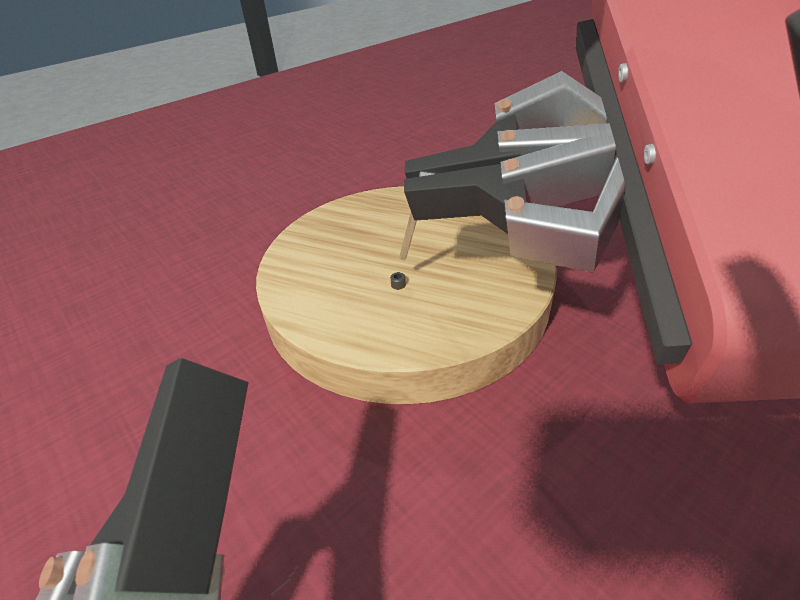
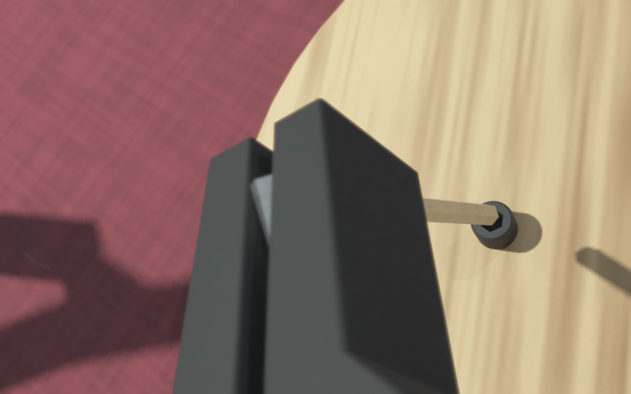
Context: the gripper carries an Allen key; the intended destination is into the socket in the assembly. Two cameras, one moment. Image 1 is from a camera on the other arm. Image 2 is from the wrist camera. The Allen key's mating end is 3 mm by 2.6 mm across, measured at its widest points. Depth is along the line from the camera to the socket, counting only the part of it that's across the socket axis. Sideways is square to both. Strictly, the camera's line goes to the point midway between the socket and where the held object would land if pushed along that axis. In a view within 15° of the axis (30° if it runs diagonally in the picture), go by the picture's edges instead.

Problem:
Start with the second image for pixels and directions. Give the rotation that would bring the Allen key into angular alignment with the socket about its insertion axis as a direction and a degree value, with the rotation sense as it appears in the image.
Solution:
clockwise 22 deg
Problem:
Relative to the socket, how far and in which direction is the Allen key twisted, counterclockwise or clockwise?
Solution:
It's twisted 22° counterclockwise.
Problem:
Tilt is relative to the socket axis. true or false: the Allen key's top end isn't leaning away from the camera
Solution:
true
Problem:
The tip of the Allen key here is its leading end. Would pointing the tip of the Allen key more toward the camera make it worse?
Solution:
No
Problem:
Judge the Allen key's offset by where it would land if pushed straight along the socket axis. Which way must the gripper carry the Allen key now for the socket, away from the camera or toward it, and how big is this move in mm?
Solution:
Away from the camera, 2.6 mm.
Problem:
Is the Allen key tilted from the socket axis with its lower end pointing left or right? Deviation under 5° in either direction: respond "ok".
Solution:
right
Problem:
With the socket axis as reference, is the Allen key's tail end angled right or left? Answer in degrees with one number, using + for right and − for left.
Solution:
-19
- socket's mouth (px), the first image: (397, 276)
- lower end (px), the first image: (402, 257)
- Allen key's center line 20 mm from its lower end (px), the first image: (411, 226)
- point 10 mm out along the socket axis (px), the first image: (396, 256)
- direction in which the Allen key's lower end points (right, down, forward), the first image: [-0.15, 0.51, 0.85]
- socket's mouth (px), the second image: (491, 220)
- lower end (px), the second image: (488, 214)
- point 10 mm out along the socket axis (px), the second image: (478, 197)
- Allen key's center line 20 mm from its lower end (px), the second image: (417, 209)
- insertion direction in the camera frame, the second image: [0.38, 0.34, 0.86]
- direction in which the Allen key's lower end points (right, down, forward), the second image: [0.60, 0.05, 0.80]
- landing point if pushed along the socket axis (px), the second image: (499, 234)
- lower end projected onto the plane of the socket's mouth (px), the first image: (403, 275)
